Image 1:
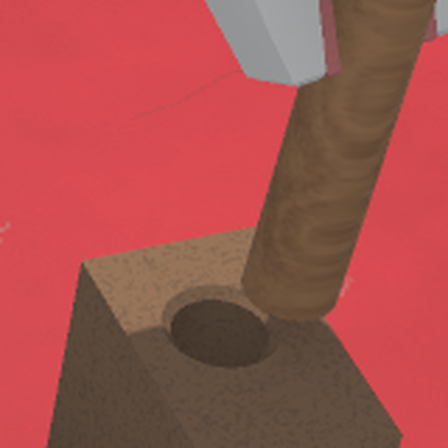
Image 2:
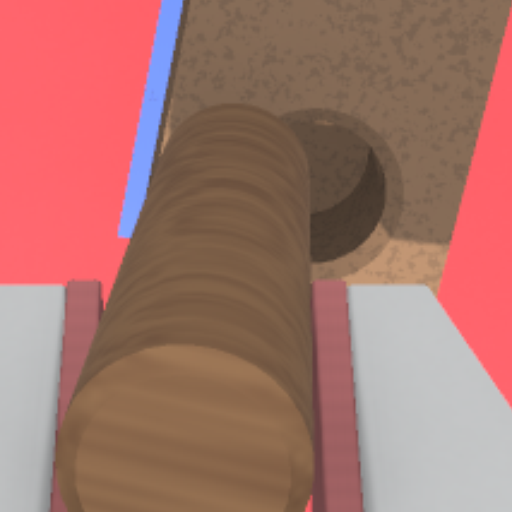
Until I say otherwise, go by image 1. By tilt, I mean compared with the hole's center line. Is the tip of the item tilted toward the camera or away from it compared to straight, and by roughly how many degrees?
Toward the camera, 2°
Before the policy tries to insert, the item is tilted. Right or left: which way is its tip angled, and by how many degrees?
Left, 3 degrees
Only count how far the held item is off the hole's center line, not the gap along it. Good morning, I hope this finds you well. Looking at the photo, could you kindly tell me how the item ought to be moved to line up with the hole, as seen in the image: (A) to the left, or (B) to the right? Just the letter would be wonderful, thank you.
A
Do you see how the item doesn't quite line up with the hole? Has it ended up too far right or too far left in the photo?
It's ended up too far right.
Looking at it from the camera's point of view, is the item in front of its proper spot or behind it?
behind
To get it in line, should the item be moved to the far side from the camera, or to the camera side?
To the camera side, 3.1 mm.
